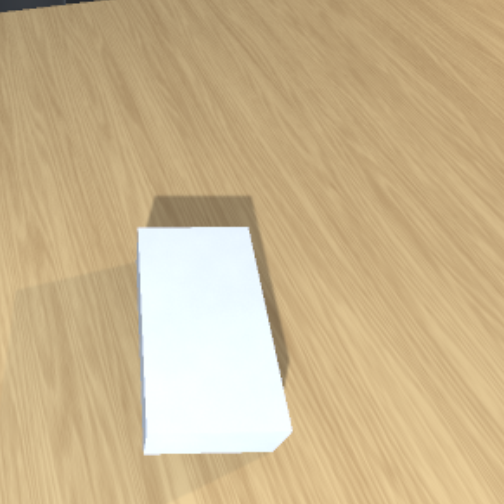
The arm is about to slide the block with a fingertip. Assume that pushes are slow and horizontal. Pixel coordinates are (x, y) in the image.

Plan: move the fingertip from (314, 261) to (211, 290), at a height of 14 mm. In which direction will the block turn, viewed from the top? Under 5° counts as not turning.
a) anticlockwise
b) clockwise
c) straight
a
